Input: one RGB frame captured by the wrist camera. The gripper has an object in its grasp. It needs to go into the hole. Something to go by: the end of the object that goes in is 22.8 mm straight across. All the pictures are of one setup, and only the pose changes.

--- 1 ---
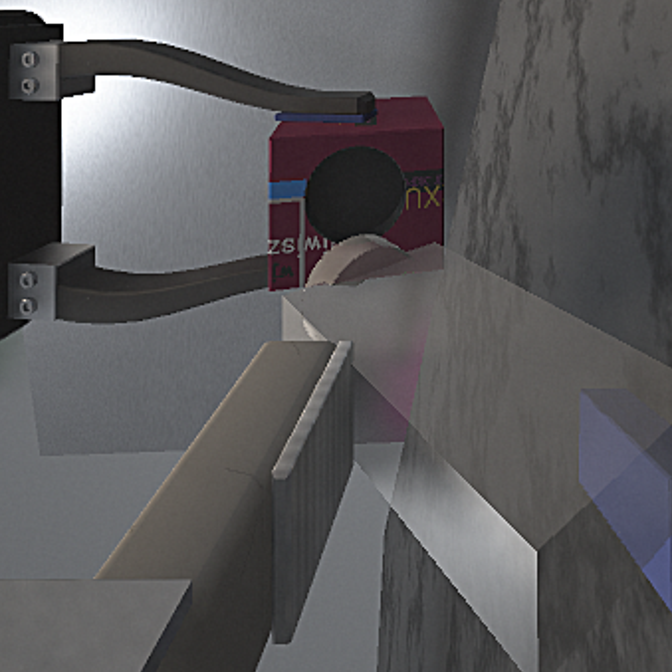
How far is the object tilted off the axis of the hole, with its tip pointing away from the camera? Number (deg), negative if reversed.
3
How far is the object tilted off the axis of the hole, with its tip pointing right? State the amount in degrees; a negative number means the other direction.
-28
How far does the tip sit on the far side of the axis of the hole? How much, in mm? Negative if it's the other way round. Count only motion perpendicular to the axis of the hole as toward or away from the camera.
9.5
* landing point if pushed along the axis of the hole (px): (355, 230)

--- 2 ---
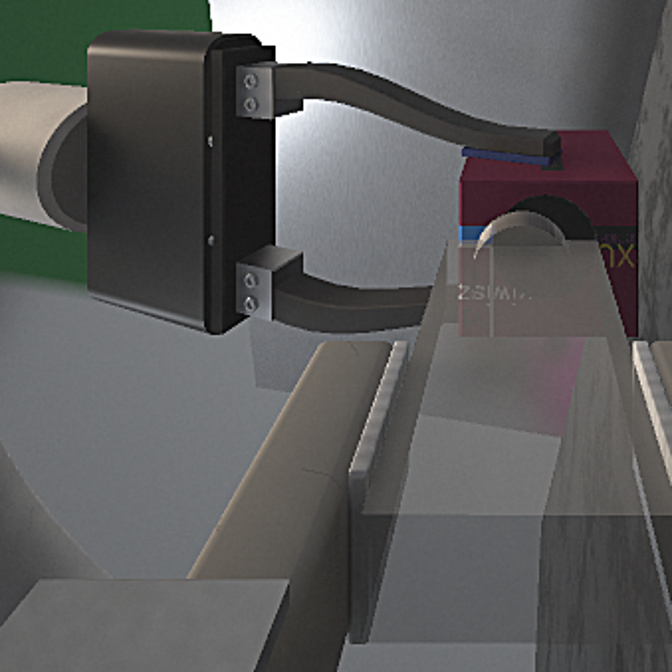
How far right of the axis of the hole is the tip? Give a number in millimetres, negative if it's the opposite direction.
-5.8
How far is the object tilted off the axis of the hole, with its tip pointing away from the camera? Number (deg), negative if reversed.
1
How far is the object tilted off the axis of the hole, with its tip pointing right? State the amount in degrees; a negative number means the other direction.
0
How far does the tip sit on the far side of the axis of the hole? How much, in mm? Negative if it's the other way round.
-1.5
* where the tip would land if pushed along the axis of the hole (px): (522, 242)

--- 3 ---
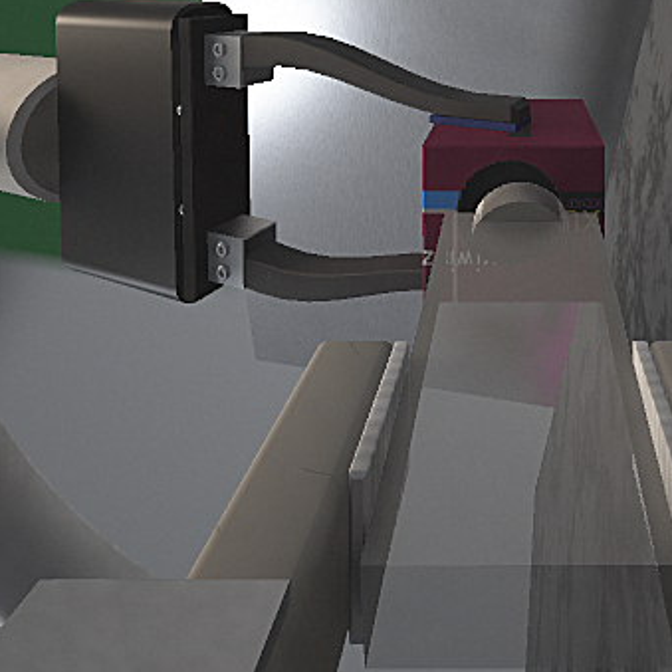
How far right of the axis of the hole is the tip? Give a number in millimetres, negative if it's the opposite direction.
2.7
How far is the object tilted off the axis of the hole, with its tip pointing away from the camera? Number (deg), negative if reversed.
-7
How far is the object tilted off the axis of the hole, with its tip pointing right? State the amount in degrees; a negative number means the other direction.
0
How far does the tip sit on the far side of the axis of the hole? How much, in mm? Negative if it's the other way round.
0.1
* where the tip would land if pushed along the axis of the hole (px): (520, 213)

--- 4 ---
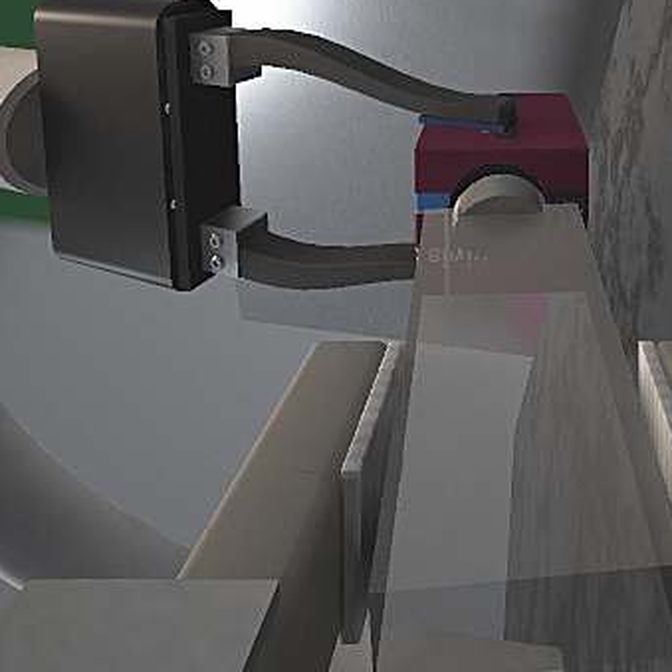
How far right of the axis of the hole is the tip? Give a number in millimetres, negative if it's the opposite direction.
0.4
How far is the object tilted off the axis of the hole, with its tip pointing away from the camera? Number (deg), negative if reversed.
-6
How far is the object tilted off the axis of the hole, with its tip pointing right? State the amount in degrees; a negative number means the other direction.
-2
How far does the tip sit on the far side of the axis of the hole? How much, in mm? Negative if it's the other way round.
-5.8
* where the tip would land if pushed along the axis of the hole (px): (500, 190)

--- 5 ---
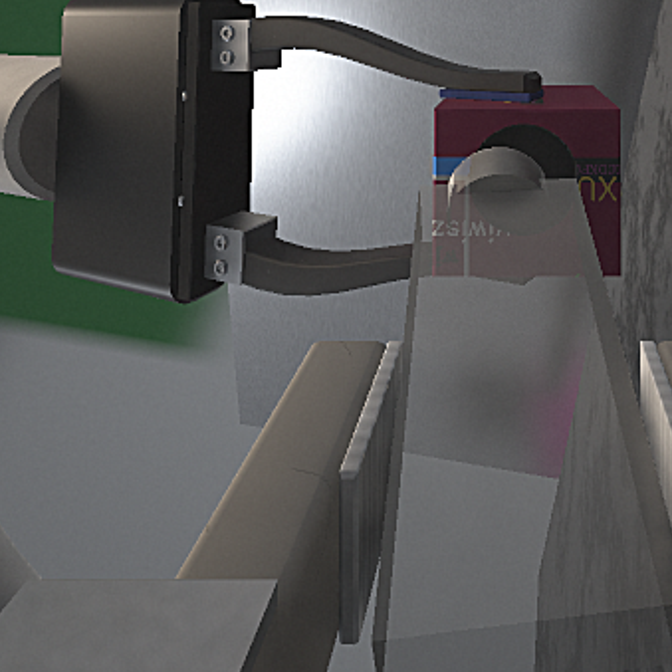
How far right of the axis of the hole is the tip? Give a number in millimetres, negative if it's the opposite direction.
-6.2
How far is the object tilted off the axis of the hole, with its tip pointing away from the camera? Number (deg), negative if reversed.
-25
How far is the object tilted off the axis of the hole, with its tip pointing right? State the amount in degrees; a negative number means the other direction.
-7
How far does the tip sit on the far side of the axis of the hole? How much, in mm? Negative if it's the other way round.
0.5
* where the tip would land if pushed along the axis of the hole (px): (497, 179)

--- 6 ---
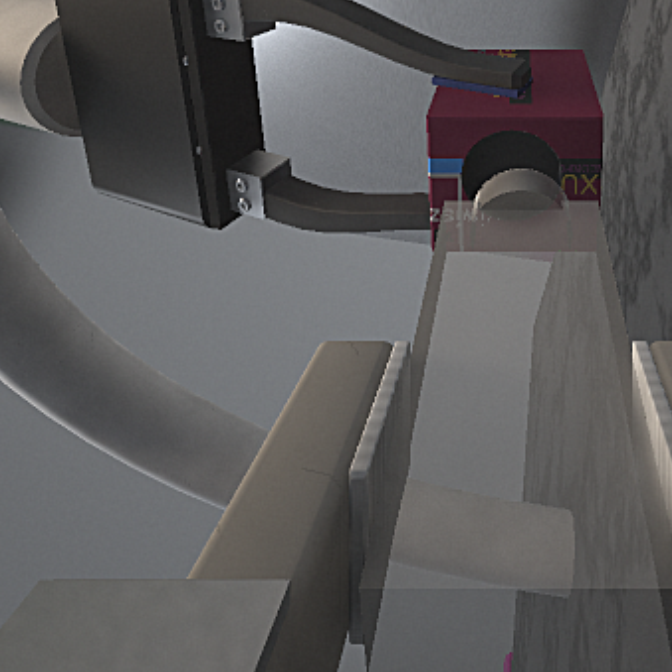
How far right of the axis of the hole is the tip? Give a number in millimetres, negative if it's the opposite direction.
2.5
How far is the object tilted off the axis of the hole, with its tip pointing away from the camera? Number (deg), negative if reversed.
0
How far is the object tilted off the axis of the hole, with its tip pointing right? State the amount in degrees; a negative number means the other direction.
0
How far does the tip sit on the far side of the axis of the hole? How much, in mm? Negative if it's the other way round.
-0.1
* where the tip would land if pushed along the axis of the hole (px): (521, 176)

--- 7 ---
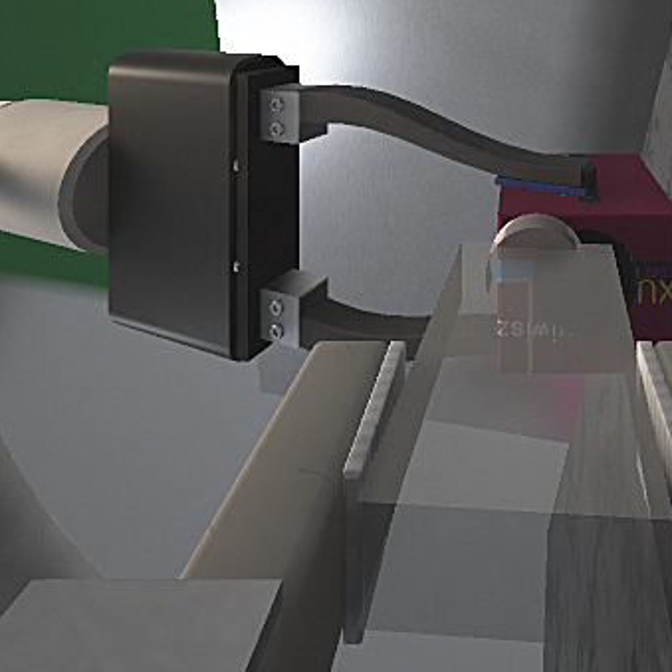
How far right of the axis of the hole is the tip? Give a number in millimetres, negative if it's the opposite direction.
-10.9
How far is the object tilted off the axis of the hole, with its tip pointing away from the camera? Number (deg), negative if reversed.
2
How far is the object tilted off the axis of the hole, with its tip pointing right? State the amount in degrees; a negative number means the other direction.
3
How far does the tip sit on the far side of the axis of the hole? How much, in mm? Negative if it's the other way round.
-9.8
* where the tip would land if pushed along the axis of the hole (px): (536, 249)

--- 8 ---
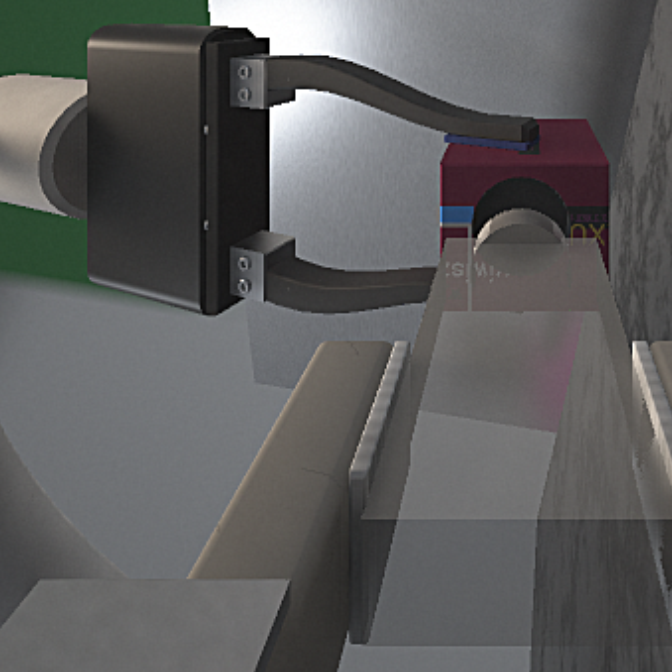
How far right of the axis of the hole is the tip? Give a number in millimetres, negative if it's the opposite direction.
0.0
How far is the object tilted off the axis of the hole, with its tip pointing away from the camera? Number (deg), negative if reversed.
0
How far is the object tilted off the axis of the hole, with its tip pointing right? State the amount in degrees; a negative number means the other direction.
0
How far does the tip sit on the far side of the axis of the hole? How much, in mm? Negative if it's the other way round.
0.0
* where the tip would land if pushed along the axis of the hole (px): (521, 226)
